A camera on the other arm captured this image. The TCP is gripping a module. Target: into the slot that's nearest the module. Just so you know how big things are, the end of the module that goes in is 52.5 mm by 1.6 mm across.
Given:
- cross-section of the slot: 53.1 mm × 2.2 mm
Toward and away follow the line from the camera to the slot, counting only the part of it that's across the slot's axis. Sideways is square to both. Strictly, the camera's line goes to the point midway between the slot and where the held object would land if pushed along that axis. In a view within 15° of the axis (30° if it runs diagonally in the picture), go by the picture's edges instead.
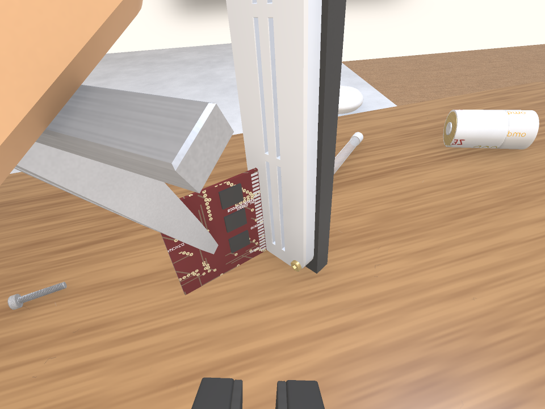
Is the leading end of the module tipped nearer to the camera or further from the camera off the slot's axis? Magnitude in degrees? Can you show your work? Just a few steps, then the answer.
If it were straight, the module would be seen about 59° from end-on
It's seen about 67° from end-on
Its tail end leans 67 - 59 = 8° further from the camera, so its leading end points nearer to the camera
Answer: 8° nearer
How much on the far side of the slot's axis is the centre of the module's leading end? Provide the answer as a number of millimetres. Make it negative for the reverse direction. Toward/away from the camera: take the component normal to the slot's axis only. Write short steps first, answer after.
Leading end at [261, 213], slot at [270, 207]
Gap along the axis ≈ 6.3 mm
Pushed straight in, it lands at [270, 207]
Its miss has a component of 0.1 px further from the camera
Scale that way ≈ 1.03 px/mm
Offset = 0.1 / 1.03 = 0.1 mm
Answer: 0.1
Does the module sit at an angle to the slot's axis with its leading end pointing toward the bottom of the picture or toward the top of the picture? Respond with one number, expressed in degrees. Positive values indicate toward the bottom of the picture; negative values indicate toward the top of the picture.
7
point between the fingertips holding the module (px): [201, 243]
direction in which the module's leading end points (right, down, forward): [0.81, -0.39, 0.43]
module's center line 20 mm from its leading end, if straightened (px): [231, 233]
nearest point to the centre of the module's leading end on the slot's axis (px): [262, 213]
